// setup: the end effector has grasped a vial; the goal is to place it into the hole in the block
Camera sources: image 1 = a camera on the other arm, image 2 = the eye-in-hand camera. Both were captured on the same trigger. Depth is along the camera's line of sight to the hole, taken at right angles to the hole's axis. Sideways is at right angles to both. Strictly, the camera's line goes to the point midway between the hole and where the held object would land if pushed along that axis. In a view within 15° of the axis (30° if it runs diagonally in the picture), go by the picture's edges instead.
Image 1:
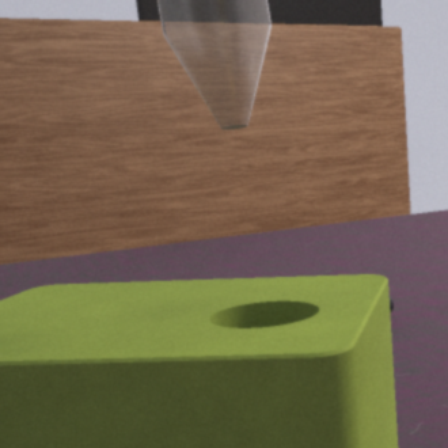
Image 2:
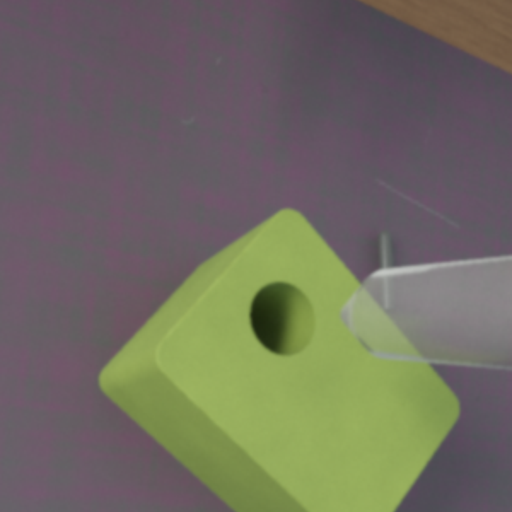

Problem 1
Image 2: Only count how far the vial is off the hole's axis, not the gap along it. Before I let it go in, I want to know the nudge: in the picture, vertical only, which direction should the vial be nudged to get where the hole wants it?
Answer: Up
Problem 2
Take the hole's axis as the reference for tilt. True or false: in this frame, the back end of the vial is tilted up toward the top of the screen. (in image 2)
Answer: False
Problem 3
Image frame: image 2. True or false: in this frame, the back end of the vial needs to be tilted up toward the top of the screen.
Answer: True
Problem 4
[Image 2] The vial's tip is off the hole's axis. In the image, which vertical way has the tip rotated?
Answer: Up
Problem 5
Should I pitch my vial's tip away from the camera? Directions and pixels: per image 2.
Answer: No.
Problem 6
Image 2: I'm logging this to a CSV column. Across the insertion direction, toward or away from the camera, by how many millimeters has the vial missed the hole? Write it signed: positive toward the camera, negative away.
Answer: 2.2
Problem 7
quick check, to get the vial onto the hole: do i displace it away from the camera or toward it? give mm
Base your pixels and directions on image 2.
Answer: away from the camera, 2.2 mm
